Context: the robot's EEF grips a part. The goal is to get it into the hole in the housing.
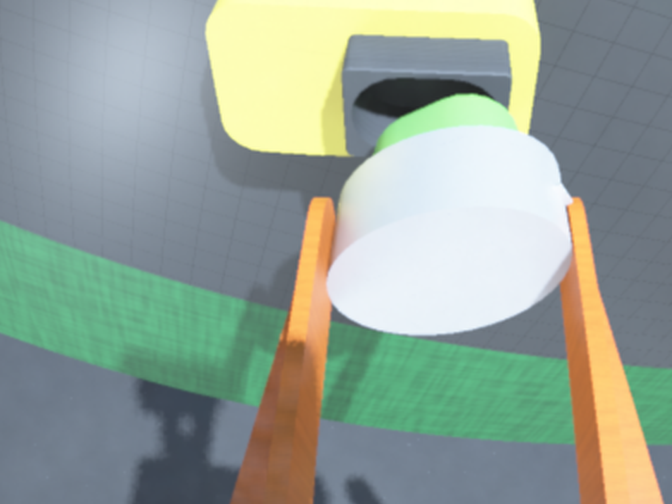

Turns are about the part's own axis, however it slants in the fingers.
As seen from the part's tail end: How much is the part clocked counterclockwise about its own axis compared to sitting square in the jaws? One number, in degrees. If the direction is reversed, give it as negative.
29
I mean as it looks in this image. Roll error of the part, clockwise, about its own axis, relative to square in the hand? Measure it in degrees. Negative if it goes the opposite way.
-29
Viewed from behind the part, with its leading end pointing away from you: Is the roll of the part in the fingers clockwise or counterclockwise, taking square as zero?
counterclockwise
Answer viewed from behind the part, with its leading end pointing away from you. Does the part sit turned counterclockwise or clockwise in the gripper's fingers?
counterclockwise
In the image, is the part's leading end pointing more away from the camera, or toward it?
away
